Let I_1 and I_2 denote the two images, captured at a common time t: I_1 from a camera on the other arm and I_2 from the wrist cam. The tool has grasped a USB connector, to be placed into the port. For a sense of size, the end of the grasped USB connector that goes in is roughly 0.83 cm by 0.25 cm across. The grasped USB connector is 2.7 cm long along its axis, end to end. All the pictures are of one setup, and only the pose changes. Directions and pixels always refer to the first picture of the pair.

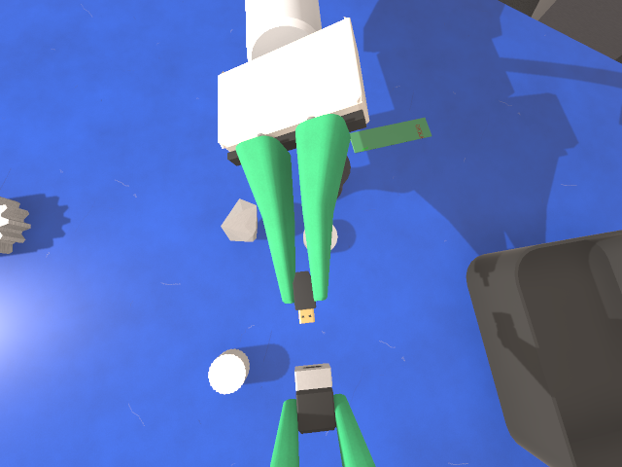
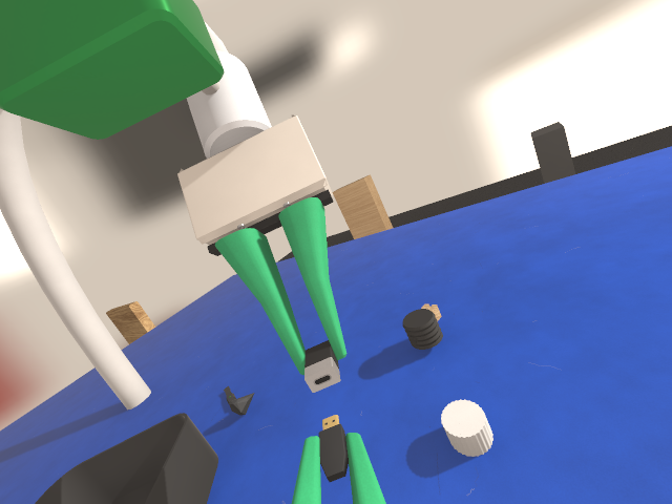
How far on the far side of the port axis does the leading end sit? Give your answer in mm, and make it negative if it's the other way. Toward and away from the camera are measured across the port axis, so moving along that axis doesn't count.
+5.5

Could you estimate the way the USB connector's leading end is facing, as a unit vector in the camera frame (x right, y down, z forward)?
[0.11, 0.96, -0.27]

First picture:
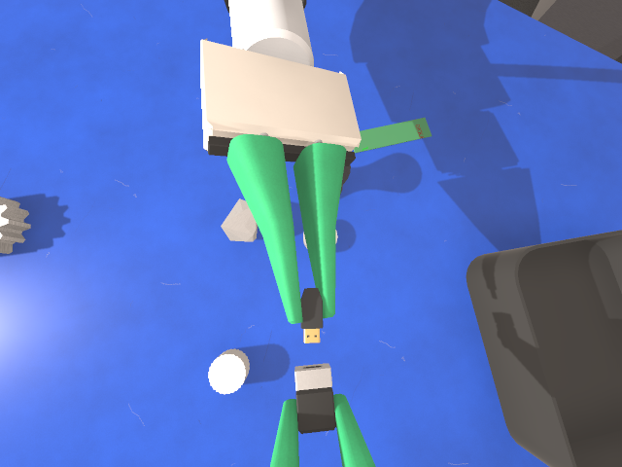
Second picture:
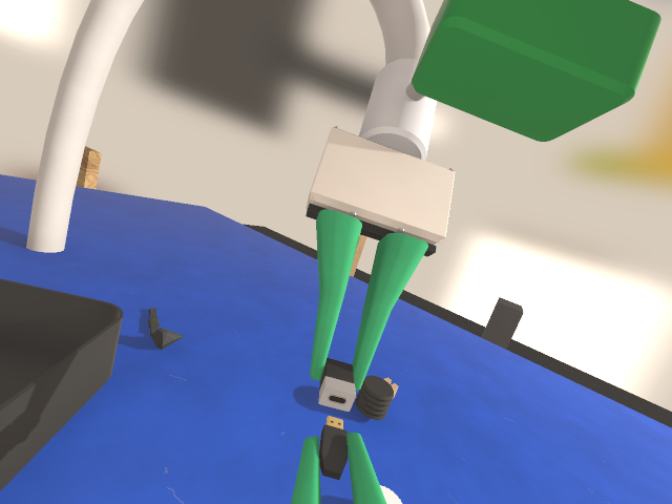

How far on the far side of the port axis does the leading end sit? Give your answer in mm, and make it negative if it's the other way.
+1.9

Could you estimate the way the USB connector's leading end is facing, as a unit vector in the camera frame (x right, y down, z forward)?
[0.01, 0.97, -0.25]

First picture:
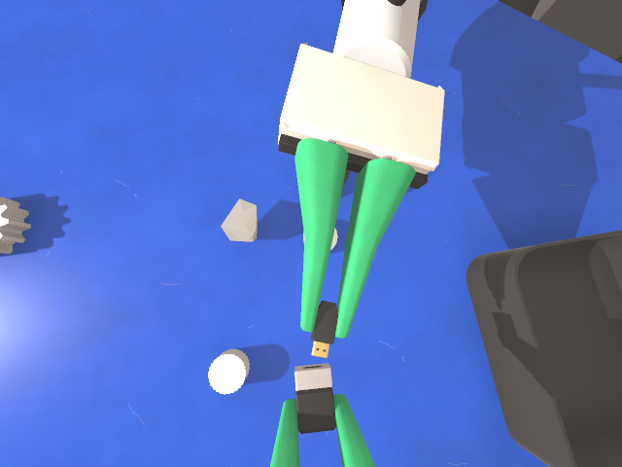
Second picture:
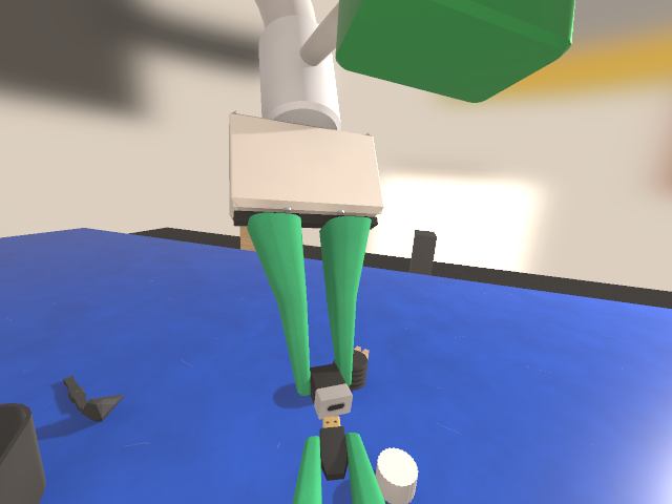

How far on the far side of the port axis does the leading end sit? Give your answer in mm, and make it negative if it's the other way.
+1.7

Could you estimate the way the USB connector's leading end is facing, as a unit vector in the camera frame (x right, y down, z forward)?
[-0.20, 0.94, -0.27]
